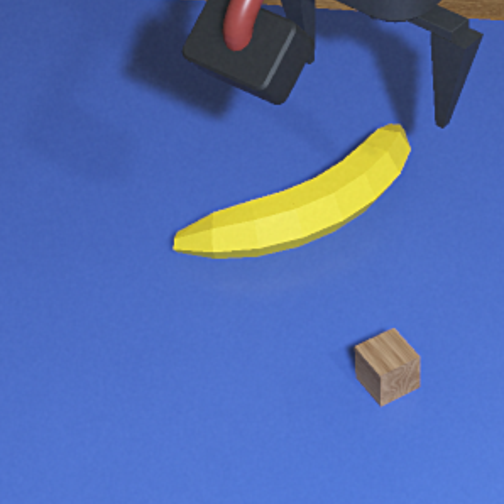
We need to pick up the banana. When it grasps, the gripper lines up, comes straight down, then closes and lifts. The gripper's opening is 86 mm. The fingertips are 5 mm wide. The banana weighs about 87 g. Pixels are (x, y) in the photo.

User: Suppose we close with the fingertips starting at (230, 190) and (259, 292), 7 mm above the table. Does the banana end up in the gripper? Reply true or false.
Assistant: true
